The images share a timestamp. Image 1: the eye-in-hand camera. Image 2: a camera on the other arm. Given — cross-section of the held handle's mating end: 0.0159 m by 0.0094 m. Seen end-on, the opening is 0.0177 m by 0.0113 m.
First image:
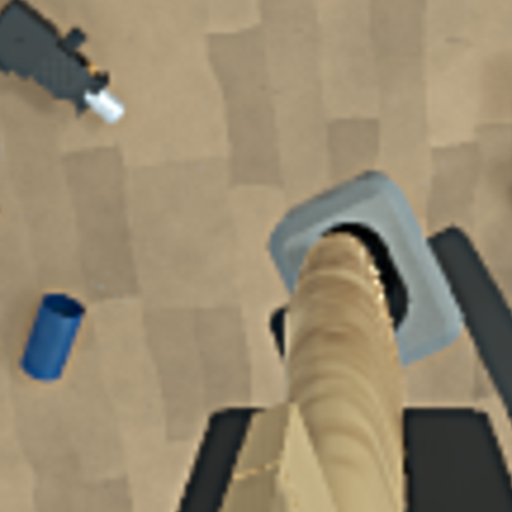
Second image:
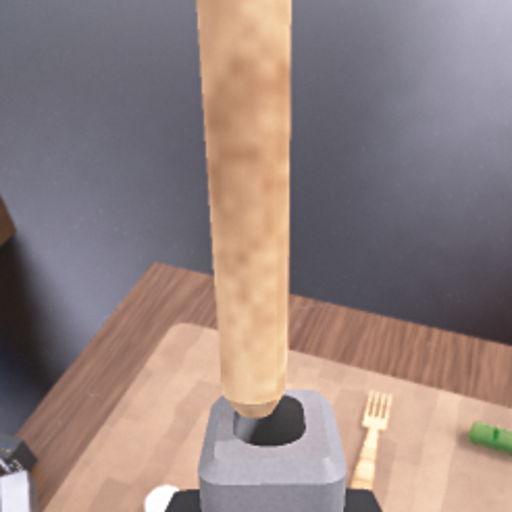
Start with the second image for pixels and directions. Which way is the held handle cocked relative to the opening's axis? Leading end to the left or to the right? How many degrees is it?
0 deg

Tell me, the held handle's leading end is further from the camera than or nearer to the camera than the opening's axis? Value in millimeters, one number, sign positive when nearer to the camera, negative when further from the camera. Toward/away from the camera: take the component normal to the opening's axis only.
-0.7

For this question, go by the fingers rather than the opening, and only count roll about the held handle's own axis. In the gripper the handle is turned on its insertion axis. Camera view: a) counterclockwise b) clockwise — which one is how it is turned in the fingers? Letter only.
a

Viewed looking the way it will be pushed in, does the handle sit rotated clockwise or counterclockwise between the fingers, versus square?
counterclockwise

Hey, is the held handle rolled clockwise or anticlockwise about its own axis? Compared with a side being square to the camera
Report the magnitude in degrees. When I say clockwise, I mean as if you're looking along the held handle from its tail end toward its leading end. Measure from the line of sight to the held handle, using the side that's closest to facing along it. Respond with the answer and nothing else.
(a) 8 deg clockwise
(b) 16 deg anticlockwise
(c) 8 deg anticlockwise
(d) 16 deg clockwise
a

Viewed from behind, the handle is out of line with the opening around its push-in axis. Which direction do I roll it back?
Counterclockwise

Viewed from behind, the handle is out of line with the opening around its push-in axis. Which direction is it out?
Clockwise

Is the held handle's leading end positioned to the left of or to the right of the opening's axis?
left

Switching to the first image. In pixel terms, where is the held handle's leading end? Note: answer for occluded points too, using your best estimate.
[345, 285]

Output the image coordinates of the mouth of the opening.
[360, 281]

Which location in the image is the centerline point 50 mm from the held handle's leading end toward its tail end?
[345, 351]

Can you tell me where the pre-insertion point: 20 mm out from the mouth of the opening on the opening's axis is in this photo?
[361, 301]

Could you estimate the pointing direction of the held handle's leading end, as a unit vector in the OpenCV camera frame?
[0.04, -0.12, 0.99]

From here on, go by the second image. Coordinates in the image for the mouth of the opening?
[269, 417]

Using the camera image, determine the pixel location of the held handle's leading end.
[256, 403]

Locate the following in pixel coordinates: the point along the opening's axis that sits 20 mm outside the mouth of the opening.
[267, 292]

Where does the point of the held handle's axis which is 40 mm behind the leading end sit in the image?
[248, 104]

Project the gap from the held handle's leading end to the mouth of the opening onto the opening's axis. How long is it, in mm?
2.1 mm

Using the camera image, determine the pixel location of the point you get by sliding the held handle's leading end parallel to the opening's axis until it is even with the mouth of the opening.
[256, 415]

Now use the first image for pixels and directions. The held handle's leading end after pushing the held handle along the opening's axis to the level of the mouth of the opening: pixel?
[345, 283]
